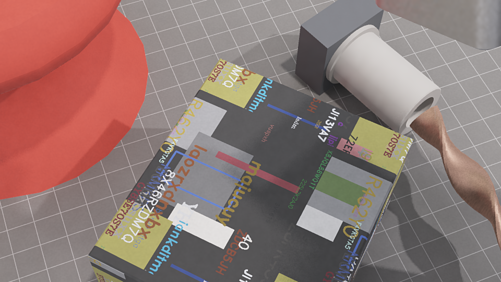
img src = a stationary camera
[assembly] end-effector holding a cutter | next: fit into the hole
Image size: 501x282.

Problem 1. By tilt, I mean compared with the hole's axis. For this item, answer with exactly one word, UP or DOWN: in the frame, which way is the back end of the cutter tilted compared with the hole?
DOWN
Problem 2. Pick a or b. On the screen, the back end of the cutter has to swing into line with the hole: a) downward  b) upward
b
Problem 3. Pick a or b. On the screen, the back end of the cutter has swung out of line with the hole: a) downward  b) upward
a
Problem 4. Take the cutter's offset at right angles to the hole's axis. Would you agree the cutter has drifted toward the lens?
Yes
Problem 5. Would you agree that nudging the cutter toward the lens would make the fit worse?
Yes
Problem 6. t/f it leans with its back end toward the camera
true
